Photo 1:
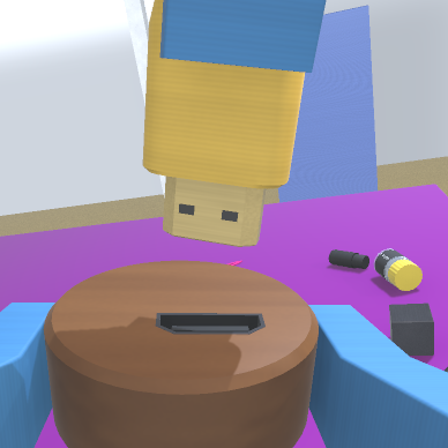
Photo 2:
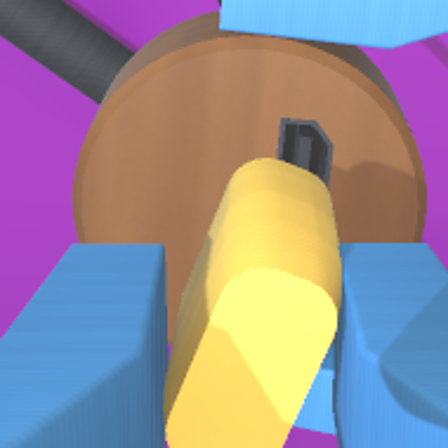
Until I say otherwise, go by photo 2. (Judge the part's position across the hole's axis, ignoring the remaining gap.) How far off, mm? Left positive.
5.2 mm
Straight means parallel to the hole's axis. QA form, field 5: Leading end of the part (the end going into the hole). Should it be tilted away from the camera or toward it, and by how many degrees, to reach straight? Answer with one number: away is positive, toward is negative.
-4°
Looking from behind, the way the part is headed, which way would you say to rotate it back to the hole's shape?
Counterclockwise.
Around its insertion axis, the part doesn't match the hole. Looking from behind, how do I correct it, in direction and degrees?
Counter-clockwise by 17°
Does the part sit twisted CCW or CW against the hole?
It sits twisted 17° CW.
